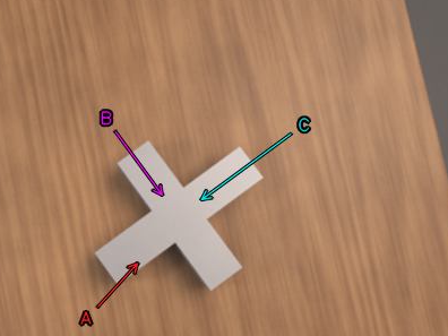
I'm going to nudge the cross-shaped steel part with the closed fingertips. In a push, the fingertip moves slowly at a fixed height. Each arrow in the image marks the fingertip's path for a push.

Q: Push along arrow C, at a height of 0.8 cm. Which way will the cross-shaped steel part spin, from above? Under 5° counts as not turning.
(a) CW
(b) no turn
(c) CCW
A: b

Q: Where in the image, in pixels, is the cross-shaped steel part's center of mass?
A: (177, 215)

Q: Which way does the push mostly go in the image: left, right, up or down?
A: left
